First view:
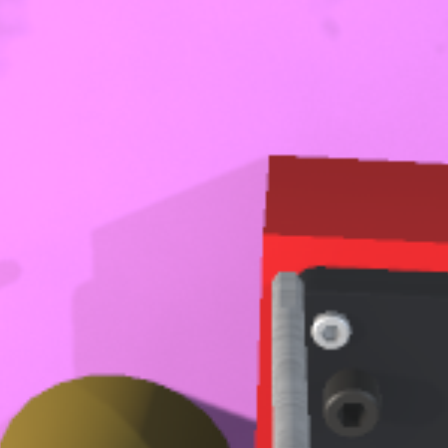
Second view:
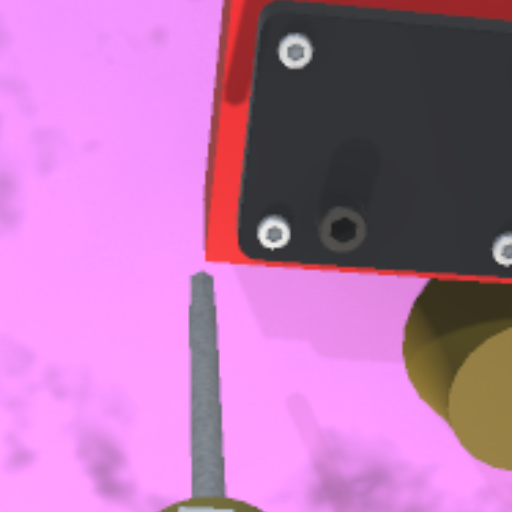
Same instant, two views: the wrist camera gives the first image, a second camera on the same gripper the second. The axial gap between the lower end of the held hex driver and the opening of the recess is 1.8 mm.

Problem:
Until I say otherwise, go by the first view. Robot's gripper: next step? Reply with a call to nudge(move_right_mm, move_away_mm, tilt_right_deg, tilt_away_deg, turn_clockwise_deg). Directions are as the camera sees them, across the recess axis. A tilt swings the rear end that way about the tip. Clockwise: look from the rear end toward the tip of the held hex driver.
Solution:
nudge(8.8, 21.3, -2, 0, 2)
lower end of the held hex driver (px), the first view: (287, 282)
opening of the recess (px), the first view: (352, 415)
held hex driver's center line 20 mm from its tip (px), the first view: (289, 363)
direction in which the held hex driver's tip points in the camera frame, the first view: [-0.05, -0.54, 0.84]
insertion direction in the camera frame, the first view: [-0.02, -0.54, 0.84]
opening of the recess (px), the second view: (343, 230)
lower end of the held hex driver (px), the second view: (201, 281)
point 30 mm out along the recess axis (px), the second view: (364, 320)
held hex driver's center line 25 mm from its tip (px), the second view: (204, 354)
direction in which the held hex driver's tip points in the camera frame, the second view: [-0.02, -0.27, 0.96]
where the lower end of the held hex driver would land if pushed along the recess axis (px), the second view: (201, 276)
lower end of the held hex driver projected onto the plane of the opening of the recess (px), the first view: (287, 275)
